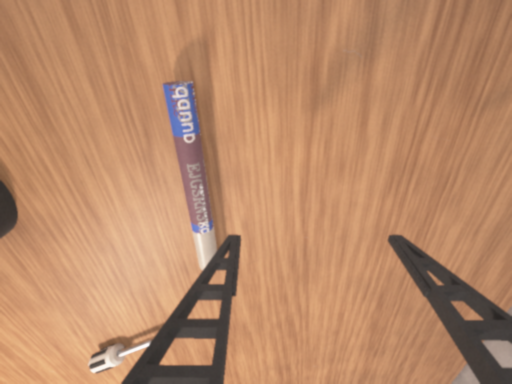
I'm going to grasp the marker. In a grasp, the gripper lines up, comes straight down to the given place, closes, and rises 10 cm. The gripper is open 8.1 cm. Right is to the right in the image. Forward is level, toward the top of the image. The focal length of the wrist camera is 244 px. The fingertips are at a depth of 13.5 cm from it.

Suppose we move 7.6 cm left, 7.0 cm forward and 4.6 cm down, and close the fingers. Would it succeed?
Yes
